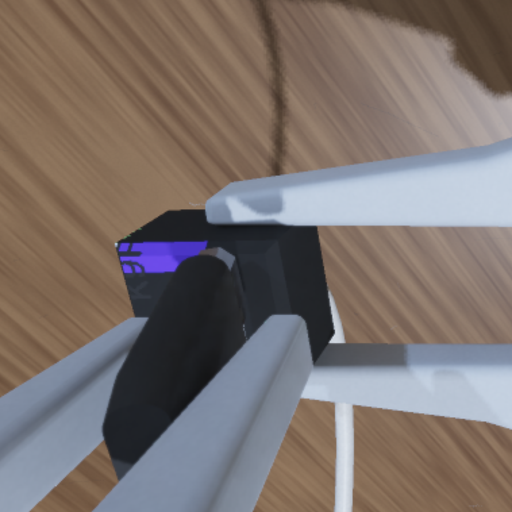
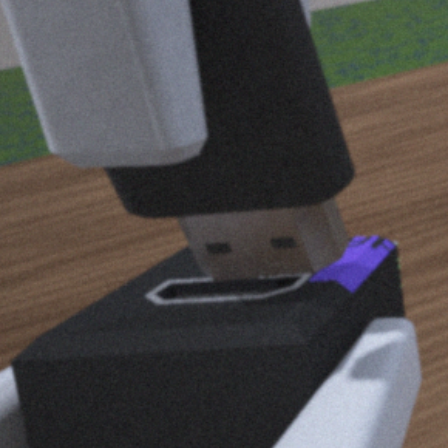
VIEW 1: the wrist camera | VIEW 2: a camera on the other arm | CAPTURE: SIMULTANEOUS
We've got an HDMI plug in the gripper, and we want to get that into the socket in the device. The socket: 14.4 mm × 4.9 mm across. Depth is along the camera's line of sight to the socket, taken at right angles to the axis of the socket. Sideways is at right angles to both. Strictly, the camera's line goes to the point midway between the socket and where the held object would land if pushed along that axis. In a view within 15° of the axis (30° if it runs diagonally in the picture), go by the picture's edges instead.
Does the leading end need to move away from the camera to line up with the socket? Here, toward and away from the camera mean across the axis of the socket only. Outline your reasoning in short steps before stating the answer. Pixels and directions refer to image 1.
Image 1: leading end at [226, 286], socket at [222, 315]
Image 2: leading end at [274, 263], socket at [226, 288]
Let g be the gap along the axis, d the offset away from image 1's camera, and s the offset downward in image 1
s ≈ -2.9 mm
In image 1 it looks -3.5 mm out along the axis: 0.67 g + 0.74 d + 0.01 s = -3.5
In image 2 it looks 1.4 mm out along the axis: 0.94 g + 0.33 d - 0.06 s = 1.4
Solving: g = 4.3 mm, d = -8.6 mm
Answer: yes

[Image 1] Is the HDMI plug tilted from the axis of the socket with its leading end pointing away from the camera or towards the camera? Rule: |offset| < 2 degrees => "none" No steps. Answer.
away

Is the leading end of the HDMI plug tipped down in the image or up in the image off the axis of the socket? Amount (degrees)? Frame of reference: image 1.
up, 13 degrees

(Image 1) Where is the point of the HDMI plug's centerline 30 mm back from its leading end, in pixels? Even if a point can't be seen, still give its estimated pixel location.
[177, 410]

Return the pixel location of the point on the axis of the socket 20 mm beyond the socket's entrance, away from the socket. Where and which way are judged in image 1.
[144, 391]

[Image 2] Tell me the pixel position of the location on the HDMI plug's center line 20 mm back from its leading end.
[204, 93]

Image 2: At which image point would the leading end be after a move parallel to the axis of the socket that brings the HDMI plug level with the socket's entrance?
[280, 302]

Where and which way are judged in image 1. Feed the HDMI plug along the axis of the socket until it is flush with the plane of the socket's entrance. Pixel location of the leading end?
[240, 273]

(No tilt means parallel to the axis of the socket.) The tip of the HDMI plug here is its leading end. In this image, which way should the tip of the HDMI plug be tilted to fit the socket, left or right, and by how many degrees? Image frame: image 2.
Left, 11 degrees

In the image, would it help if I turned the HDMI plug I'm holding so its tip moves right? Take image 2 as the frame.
No
